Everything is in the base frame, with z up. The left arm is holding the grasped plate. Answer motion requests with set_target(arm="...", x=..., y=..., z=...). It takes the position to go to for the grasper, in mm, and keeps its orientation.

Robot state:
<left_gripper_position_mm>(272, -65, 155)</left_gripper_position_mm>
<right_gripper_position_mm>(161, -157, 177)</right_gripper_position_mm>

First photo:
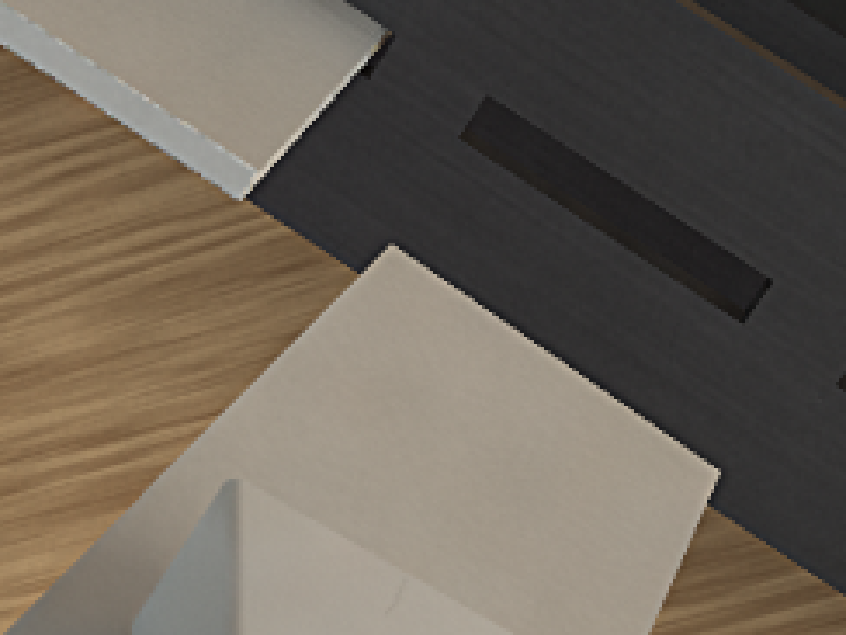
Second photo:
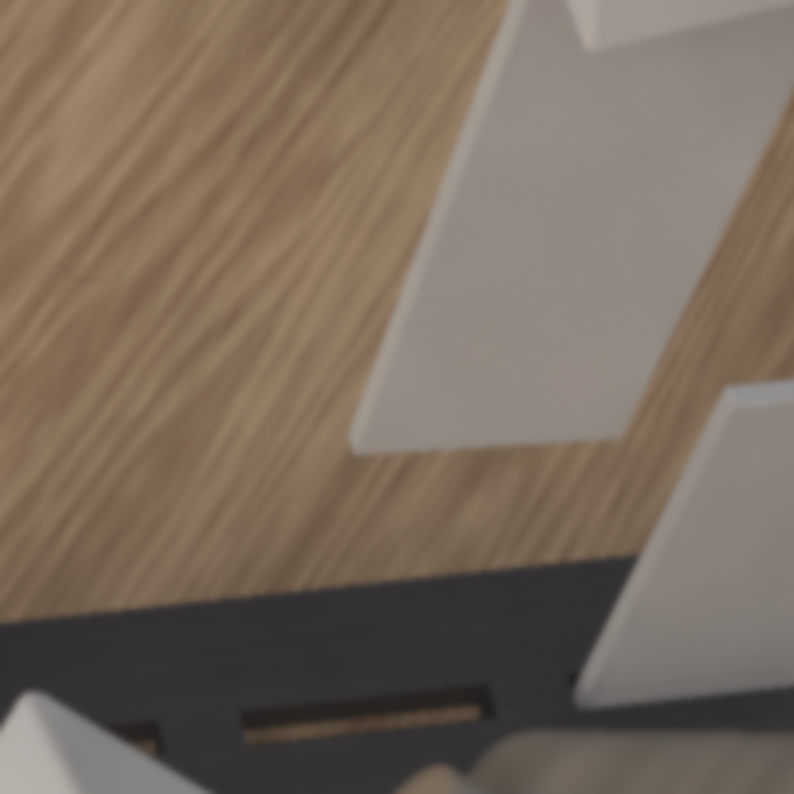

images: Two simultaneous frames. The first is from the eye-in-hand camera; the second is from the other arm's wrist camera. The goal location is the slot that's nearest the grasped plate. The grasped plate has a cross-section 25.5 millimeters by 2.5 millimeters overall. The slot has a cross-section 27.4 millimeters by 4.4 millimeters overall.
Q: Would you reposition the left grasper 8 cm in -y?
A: set_target(arm="left", x=272, y=-145, z=155)
